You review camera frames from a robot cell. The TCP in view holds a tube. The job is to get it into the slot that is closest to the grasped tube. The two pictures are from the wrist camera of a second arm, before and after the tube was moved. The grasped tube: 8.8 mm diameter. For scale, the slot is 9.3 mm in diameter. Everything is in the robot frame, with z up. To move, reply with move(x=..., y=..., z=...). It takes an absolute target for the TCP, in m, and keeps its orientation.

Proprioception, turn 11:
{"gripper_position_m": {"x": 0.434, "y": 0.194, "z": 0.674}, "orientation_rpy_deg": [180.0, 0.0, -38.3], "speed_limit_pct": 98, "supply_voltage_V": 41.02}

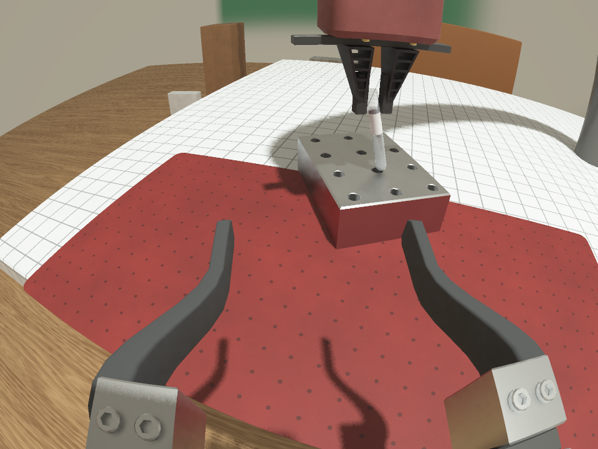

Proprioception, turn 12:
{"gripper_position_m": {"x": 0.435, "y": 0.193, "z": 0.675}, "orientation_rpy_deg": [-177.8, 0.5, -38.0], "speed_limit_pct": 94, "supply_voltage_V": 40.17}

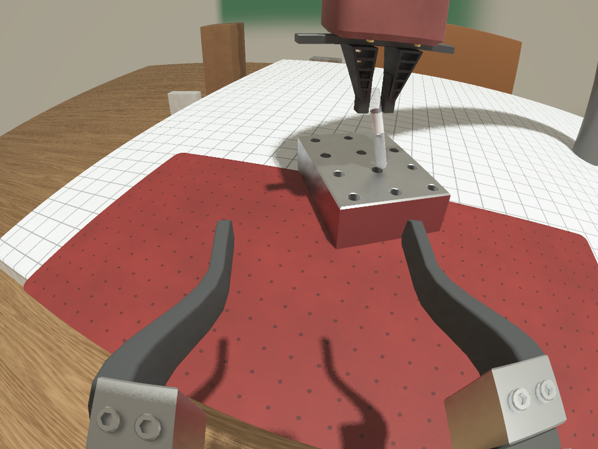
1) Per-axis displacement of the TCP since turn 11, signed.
{"x": 0.001, "y": -0.001, "z": 0.001}

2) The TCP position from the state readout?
{"x": 0.435, "y": 0.193, "z": 0.675}
